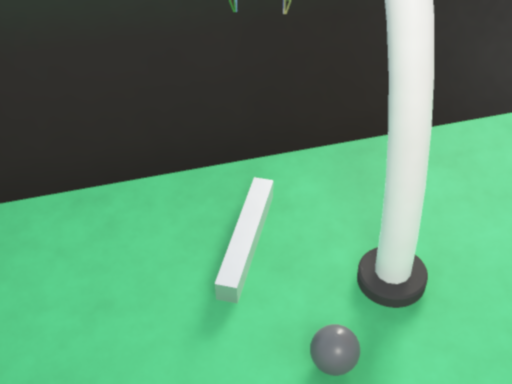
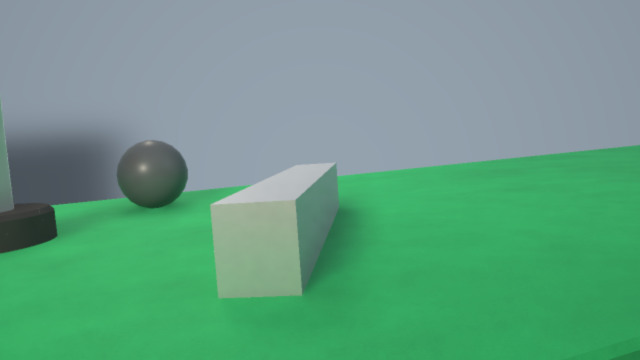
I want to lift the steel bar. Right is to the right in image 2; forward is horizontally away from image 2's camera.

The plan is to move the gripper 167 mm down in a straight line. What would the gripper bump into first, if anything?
Nothing
